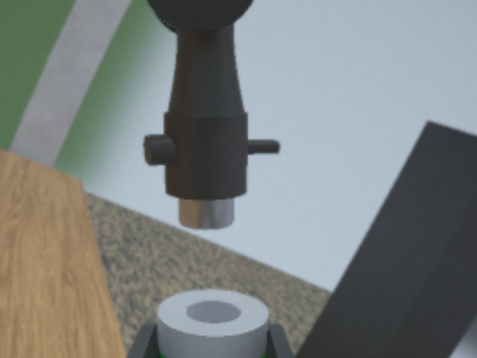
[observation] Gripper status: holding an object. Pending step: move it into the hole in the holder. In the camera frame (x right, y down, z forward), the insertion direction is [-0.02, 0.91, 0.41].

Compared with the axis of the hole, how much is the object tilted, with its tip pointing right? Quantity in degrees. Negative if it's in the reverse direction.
1

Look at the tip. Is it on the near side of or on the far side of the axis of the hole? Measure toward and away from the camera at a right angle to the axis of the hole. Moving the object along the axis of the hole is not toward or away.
Far side

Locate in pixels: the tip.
(206, 222)

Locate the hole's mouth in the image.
(213, 310)

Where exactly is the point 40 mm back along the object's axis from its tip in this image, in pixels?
(205, 54)

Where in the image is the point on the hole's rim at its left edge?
(185, 310)

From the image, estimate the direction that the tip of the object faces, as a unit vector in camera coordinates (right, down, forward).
[0.00, 0.91, 0.41]

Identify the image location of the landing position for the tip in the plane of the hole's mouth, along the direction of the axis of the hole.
(204, 303)
